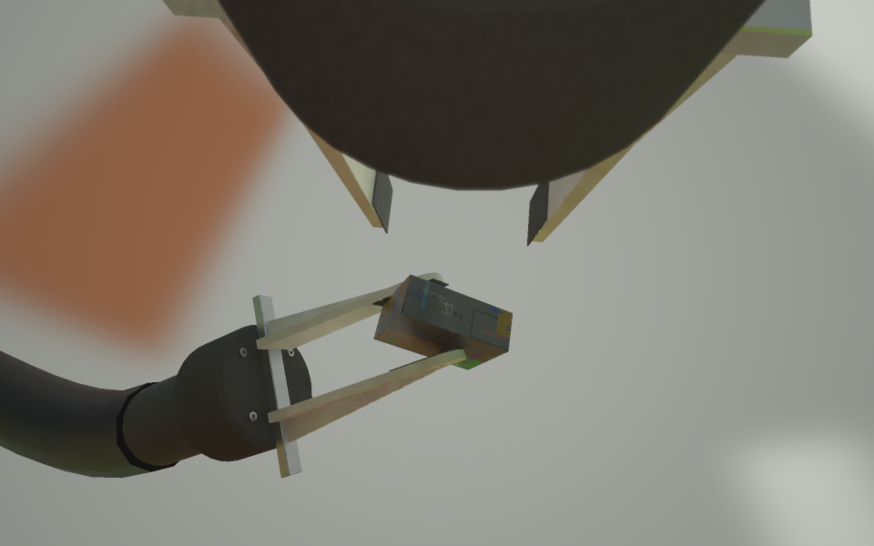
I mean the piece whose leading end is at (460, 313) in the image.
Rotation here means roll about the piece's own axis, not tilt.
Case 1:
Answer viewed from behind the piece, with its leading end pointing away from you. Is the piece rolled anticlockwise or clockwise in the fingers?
Anticlockwise
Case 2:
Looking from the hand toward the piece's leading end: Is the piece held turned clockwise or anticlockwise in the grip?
Anticlockwise
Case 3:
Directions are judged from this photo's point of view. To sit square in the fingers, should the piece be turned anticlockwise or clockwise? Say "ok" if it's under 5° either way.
Anticlockwise
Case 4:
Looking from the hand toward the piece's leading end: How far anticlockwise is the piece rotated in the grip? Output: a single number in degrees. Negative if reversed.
+29
